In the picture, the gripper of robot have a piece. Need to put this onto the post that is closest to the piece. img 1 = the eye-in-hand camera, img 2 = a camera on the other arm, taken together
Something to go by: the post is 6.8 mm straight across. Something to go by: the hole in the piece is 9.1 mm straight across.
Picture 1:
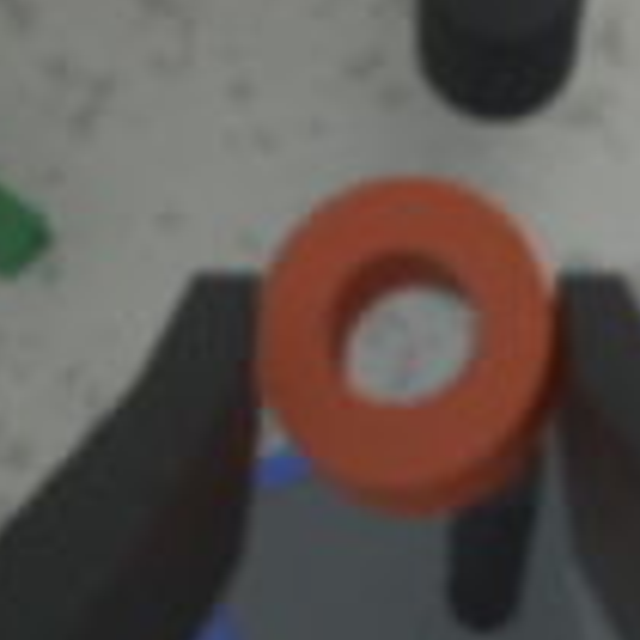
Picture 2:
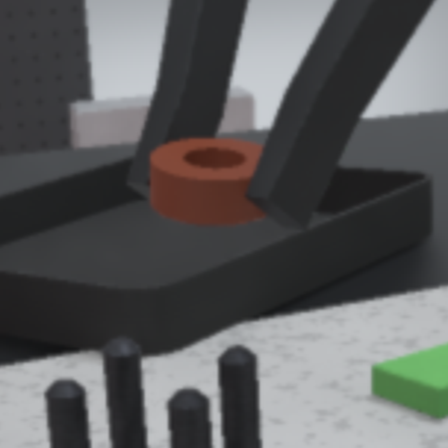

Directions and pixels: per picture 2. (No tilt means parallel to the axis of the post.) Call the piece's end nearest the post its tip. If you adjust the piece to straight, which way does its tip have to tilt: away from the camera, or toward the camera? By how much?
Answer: Toward the camera, 9 degrees

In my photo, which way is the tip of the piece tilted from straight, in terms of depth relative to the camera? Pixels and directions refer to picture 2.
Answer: Away from the camera

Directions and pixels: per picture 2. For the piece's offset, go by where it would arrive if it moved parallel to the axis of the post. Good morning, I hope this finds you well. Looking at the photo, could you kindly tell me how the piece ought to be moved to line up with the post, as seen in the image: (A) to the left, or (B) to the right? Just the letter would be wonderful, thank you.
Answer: A

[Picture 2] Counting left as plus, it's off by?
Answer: -5.6 mm

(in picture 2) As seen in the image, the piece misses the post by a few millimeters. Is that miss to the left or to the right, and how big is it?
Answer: To the right, 5.6 mm

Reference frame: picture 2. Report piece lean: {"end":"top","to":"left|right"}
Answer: {"end":"top","to":"right"}

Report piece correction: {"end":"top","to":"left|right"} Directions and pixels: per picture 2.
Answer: {"end":"top","to":"left"}

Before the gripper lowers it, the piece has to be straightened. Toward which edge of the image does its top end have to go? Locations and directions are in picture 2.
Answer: Left

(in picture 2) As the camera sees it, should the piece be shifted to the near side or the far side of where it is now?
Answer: the far side

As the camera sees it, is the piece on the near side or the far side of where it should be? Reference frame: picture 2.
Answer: the near side

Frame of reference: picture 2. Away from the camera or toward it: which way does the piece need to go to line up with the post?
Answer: away
